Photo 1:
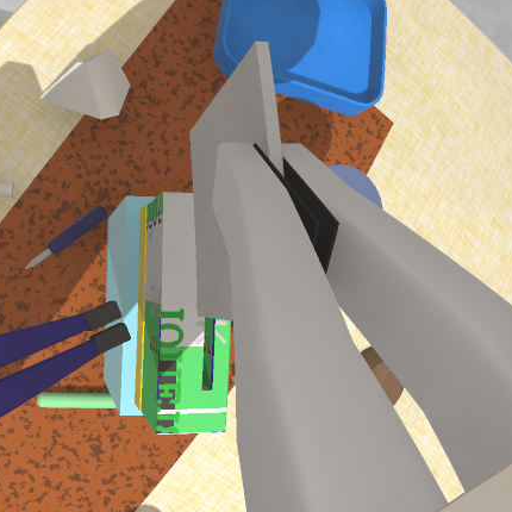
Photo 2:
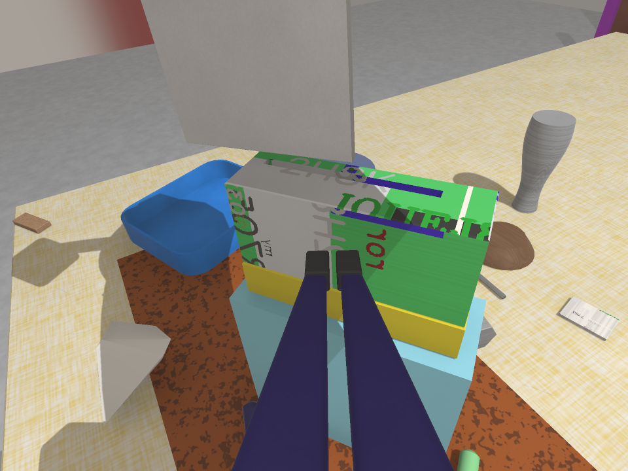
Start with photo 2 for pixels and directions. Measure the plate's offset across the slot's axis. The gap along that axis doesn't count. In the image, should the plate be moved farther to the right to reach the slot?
Yes

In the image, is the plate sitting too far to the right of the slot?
No

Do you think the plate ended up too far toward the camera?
No

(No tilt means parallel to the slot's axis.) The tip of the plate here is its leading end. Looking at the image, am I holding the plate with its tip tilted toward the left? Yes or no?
No

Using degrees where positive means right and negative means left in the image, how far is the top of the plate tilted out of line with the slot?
-2°

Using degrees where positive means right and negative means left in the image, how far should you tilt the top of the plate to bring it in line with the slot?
2°

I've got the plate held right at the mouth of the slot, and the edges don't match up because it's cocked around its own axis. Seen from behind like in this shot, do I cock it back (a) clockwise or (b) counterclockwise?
a

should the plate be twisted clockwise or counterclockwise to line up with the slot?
clockwise

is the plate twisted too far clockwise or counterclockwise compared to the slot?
counterclockwise
